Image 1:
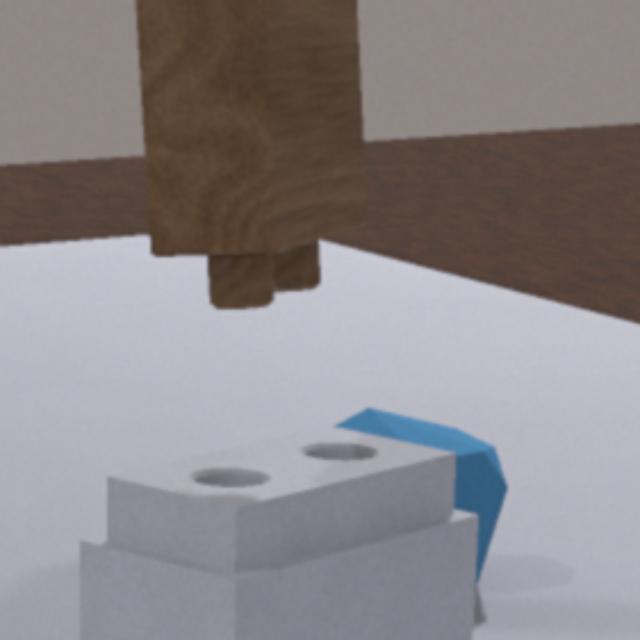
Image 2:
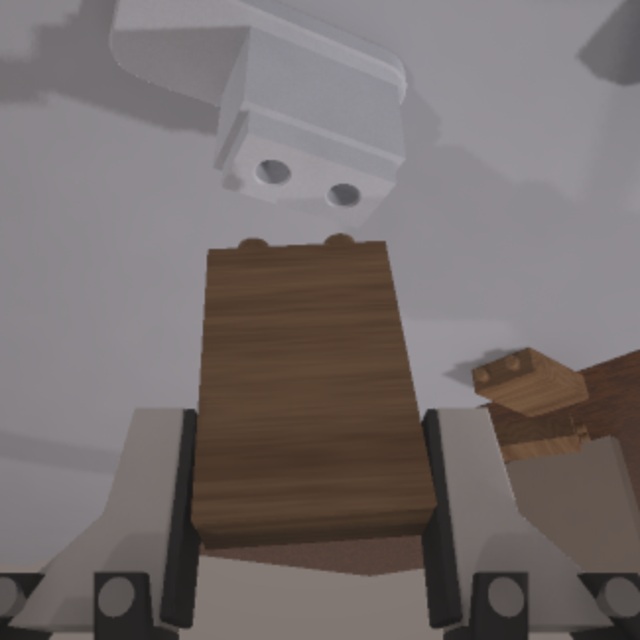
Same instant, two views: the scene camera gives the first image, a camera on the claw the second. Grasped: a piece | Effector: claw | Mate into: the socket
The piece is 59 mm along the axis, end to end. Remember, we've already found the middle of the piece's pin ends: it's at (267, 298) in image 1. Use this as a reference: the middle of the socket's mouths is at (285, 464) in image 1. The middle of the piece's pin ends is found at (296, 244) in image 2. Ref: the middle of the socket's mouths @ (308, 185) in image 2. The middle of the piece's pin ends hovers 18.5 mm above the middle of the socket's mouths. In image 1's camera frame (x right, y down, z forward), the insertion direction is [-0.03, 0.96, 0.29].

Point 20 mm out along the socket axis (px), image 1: (290, 281)
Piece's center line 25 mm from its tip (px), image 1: (254, 59)
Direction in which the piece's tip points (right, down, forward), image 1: [0.05, 0.98, 0.20]
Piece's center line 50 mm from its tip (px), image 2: (311, 473)
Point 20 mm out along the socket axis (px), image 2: (308, 255)
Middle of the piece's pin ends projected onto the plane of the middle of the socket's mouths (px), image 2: (297, 179)
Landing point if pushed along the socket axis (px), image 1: (262, 467)
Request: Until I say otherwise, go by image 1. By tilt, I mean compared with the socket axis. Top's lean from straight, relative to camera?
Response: 5° away from the camera.
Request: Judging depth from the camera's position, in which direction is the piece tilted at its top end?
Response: Away from the camera's position
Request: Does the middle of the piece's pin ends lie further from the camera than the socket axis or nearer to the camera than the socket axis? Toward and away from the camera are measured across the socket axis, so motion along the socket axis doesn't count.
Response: Nearer
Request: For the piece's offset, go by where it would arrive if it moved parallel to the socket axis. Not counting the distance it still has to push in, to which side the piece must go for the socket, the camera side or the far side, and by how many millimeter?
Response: To the far side, 2.0 mm.
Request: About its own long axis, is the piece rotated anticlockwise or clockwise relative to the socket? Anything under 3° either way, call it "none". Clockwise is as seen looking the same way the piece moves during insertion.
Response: Anticlockwise
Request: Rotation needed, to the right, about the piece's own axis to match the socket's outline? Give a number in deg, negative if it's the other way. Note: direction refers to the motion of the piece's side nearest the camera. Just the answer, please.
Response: -25
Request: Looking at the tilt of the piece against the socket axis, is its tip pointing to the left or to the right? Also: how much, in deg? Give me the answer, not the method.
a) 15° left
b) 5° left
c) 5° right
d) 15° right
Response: c
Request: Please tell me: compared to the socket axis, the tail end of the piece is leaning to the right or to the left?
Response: Left
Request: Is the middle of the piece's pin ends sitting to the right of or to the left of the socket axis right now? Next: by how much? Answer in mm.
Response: Left, 2.5 mm
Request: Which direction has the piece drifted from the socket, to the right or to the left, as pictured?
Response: It has drifted to the left.
